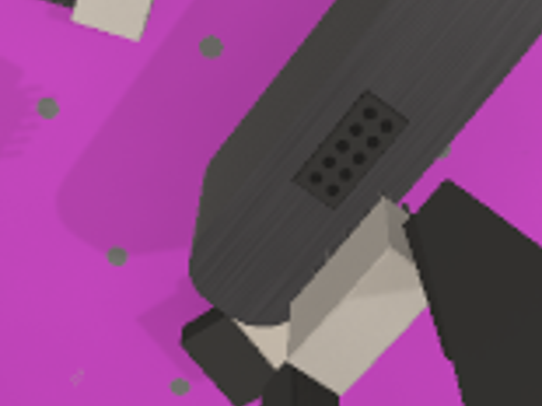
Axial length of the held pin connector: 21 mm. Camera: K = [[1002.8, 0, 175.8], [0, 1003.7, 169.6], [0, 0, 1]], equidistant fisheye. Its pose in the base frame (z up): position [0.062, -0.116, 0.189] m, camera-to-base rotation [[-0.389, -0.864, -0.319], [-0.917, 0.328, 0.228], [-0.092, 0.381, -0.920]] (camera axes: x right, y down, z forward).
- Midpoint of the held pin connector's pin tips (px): (360, 240)
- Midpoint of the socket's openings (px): (350, 153)
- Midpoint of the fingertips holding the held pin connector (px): (366, 291)
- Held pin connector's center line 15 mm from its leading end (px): (363, 297)
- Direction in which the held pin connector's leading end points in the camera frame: [0.14, -0.38, 0.91]
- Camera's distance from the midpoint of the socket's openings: 16.2 cm
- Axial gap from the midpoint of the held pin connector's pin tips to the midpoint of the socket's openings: 33.8 mm
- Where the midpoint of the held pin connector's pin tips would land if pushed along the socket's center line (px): (344, 146)

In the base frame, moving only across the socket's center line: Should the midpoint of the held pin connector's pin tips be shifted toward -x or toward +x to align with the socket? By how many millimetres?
1.5 mm -x

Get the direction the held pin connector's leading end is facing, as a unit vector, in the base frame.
[-0.01, -0.05, -1.00]

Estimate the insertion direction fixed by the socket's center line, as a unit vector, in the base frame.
[0.00, 0.00, -1.00]

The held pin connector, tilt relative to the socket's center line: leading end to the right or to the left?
Right

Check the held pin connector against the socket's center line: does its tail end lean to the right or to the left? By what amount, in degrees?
3° left

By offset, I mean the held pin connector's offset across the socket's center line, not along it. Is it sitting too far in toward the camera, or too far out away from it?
Too far in toward the camera

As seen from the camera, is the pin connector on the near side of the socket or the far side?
near
